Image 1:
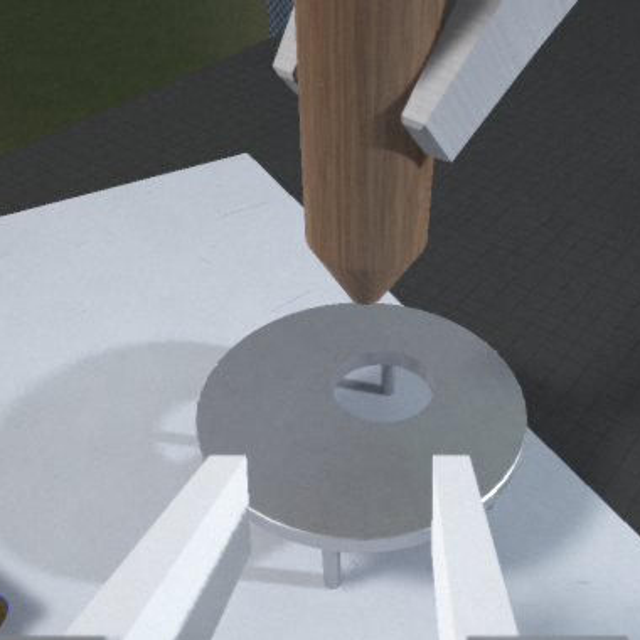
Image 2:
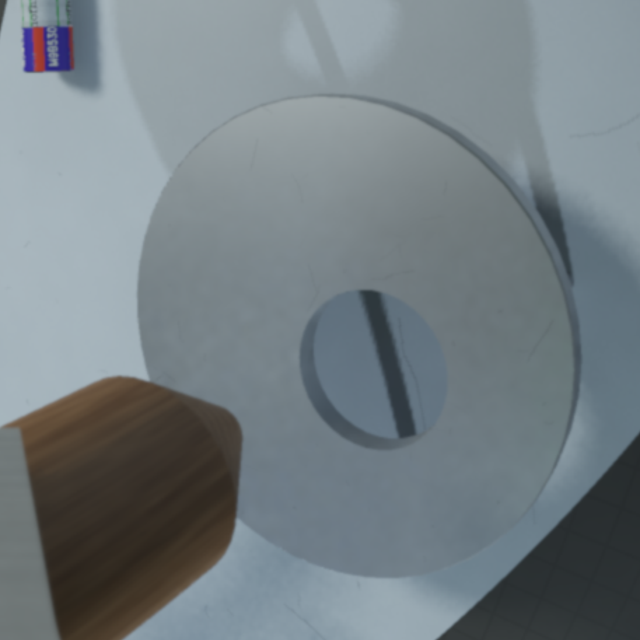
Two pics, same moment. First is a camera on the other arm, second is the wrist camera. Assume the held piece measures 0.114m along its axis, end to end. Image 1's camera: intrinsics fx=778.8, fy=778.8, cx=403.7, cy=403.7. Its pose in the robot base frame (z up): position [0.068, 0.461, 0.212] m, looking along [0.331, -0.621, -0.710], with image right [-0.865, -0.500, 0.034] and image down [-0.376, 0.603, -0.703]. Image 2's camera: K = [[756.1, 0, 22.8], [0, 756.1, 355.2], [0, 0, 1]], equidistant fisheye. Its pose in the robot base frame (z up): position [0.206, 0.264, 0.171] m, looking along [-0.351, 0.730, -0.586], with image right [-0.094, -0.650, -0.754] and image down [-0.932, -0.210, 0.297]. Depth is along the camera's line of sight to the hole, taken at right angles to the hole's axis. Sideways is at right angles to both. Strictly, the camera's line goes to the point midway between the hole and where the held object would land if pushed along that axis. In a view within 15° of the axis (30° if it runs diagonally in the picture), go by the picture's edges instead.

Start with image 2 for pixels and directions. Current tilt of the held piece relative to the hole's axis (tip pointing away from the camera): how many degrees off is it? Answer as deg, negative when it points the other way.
+1
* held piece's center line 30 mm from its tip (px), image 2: (81, 520)
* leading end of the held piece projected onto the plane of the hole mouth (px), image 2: (335, 356)
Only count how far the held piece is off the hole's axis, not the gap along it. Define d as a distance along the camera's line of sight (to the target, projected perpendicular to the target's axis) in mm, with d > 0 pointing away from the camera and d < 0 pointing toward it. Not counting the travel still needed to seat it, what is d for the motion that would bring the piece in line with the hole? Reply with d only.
-4
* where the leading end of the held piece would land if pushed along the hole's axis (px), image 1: (365, 398)
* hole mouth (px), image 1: (383, 384)
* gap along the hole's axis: 38 mm
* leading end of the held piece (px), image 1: (365, 295)
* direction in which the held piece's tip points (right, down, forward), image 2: [0.74, -0.30, 0.60]
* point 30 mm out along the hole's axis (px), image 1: (384, 305)
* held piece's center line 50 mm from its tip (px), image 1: (368, 105)
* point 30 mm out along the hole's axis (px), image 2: (288, 434)
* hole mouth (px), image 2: (370, 372)
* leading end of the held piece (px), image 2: (219, 431)
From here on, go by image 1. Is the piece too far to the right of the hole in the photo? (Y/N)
N
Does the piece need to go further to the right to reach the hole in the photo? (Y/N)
Y
